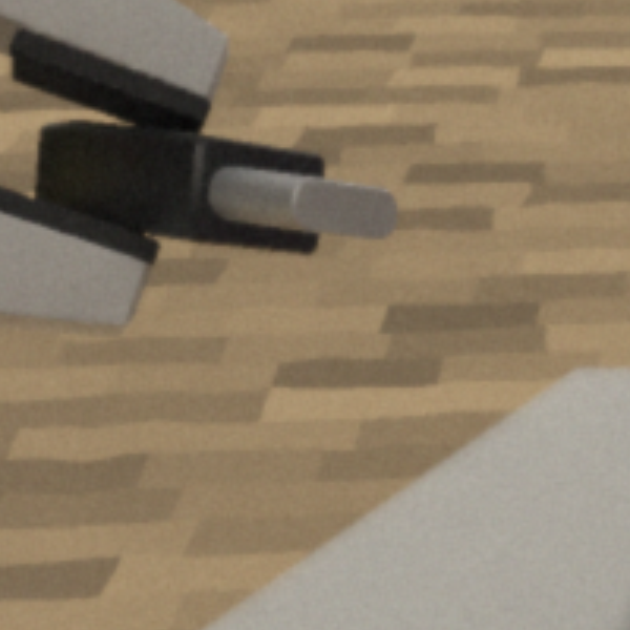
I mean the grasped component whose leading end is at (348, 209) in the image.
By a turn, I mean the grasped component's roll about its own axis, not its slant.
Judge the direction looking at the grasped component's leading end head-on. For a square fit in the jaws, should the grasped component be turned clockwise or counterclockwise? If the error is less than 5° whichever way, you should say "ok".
clockwise

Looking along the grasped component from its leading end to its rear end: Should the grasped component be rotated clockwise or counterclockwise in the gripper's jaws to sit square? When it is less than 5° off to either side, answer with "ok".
clockwise

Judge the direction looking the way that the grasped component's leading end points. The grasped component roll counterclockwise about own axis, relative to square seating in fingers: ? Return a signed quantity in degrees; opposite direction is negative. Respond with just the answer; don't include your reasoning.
-16

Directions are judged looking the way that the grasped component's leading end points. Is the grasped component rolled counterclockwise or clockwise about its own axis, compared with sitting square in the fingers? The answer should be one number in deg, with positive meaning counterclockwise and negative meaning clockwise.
-16
